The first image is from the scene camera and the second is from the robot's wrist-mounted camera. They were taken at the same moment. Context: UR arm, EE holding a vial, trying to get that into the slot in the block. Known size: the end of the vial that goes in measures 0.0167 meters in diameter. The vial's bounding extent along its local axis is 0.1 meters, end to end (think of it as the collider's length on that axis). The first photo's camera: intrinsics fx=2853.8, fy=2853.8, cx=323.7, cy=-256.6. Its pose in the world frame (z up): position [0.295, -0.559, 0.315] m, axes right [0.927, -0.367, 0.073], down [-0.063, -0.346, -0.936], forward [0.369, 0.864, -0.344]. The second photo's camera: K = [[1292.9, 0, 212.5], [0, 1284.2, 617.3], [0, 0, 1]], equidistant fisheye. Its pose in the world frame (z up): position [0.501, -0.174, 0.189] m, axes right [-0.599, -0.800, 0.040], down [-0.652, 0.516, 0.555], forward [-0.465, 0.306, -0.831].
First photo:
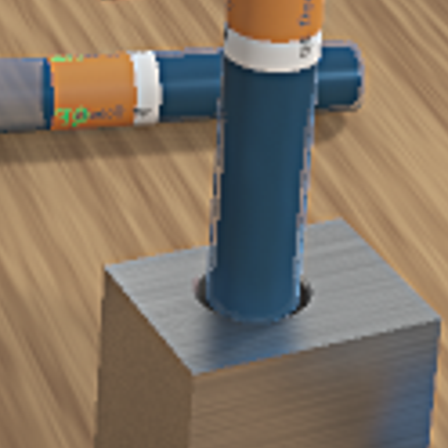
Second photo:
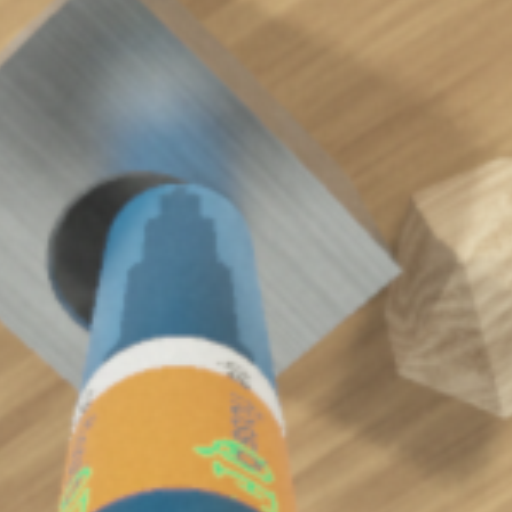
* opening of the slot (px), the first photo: (252, 289)
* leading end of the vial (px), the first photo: (251, 301)
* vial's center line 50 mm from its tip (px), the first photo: (271, 47)
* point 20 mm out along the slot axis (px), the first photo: (259, 191)
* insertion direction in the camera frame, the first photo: [-0.07, 0.94, 0.34]
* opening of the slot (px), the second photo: (140, 260)
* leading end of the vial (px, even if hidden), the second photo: (180, 250)
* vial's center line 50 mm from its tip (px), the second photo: (178, 438)
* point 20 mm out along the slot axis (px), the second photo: (138, 320)
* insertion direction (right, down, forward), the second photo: [-0.04, -0.55, 0.83]
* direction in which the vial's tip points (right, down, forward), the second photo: [-0.02, -0.56, 0.83]
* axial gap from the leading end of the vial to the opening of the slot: 0.3 mm
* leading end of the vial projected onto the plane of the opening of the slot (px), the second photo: (179, 250)
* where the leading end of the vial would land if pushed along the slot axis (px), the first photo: (251, 303)
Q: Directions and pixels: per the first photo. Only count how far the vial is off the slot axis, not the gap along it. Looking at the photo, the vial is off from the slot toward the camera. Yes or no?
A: Yes
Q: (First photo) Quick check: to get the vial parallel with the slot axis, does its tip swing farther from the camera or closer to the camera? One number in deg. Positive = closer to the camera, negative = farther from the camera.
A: -1
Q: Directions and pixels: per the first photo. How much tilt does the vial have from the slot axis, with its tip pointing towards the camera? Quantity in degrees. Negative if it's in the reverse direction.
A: 1
